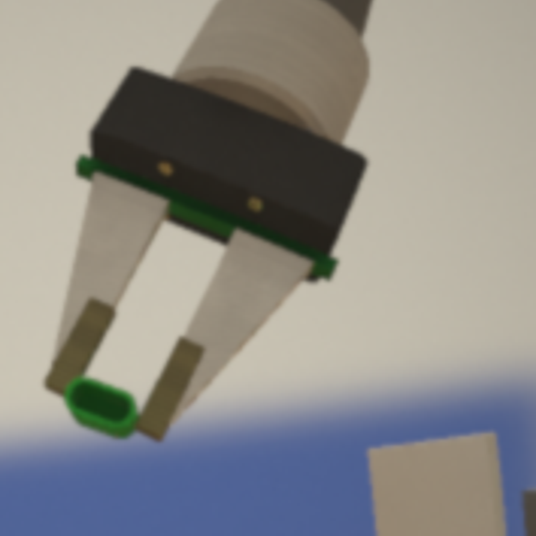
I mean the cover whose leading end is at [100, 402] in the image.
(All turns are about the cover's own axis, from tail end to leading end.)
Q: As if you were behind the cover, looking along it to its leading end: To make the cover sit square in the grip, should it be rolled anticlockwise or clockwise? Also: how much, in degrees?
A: 4.4° anticlockwise
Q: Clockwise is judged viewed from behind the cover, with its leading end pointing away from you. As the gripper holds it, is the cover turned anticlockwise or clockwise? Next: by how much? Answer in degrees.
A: 4.4° clockwise
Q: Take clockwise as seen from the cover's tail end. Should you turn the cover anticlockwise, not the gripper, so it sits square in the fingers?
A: Yes
